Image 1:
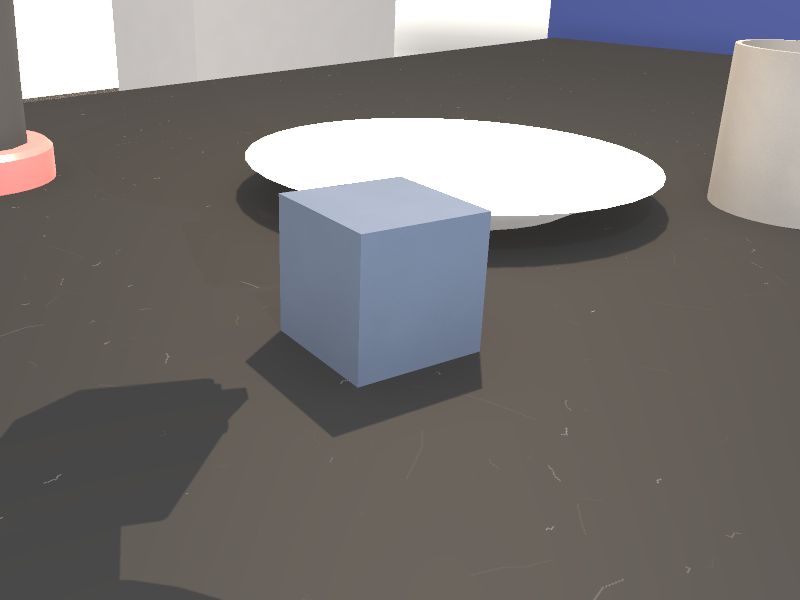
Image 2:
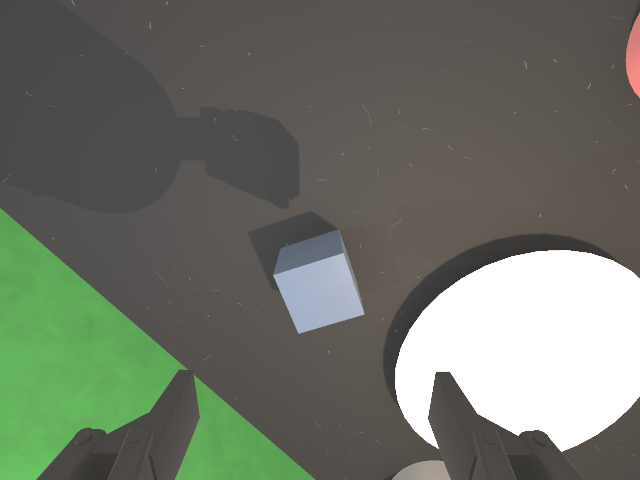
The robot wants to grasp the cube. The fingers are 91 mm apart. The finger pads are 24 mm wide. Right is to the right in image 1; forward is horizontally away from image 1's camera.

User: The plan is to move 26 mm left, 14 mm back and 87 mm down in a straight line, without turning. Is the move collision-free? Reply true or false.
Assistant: true
